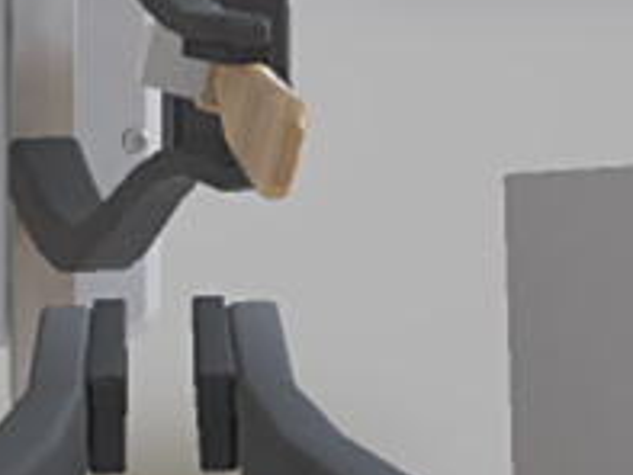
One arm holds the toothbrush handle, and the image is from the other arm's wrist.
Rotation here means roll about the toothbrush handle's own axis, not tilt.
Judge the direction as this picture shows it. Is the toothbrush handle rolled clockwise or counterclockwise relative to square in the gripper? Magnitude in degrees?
clockwise, 14°
